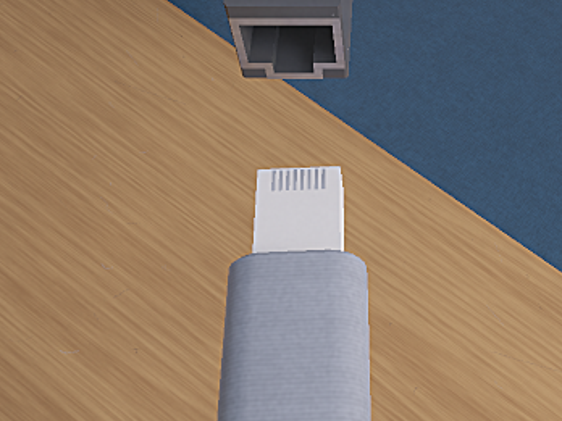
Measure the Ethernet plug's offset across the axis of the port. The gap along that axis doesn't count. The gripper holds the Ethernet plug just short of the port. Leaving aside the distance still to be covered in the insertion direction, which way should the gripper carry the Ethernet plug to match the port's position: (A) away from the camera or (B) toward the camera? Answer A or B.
B

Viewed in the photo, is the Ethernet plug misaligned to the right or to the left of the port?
Right

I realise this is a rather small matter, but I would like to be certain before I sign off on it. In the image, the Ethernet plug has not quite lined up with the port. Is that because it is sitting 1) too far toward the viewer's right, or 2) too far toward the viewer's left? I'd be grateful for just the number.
1

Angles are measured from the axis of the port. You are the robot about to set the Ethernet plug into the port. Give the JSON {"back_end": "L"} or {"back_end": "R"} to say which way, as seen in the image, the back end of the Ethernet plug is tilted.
{"back_end": "R"}
